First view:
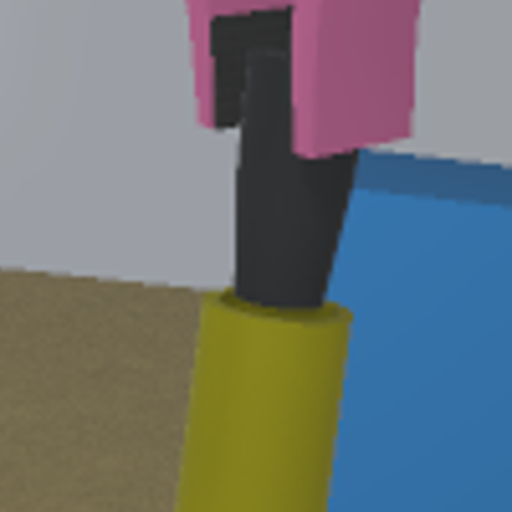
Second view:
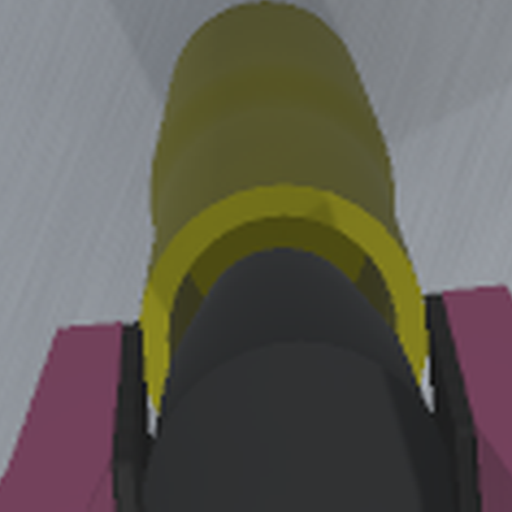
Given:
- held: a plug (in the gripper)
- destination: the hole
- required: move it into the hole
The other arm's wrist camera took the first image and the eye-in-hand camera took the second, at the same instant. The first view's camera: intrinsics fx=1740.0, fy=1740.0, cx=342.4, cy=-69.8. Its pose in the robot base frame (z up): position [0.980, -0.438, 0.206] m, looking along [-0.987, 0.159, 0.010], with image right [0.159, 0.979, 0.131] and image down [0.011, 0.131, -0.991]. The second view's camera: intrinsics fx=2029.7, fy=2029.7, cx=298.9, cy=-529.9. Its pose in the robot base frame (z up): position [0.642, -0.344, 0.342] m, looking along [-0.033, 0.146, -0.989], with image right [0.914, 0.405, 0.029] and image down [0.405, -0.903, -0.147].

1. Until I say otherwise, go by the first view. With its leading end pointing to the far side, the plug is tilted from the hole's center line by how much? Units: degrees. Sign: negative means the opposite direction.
0
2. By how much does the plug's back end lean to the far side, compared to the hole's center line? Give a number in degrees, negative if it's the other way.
0
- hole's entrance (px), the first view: [278, 305]
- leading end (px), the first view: [278, 299]
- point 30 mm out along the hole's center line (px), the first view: [299, 141]
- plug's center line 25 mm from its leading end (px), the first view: [297, 162]
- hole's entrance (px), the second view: [283, 335]
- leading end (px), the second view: [282, 338]
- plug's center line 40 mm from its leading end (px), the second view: [297, 486]
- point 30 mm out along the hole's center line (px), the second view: [291, 438]
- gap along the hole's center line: 1.1 mm
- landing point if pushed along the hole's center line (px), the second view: [282, 335]
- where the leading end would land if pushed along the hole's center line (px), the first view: [277, 305]
